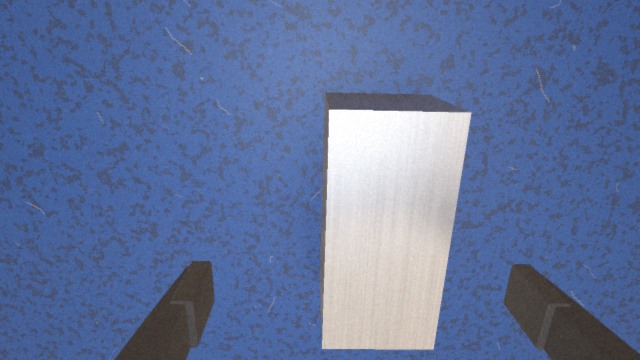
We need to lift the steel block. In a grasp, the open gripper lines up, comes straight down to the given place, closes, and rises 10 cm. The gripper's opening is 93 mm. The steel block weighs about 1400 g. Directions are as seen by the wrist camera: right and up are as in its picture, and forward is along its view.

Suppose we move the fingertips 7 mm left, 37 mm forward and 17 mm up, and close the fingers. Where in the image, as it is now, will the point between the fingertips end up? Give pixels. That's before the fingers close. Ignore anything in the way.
[335, 218]

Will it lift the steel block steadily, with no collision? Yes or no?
Yes

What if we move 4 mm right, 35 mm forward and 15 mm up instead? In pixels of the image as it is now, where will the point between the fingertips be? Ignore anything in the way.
[363, 223]

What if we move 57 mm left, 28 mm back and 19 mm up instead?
[138, 237]
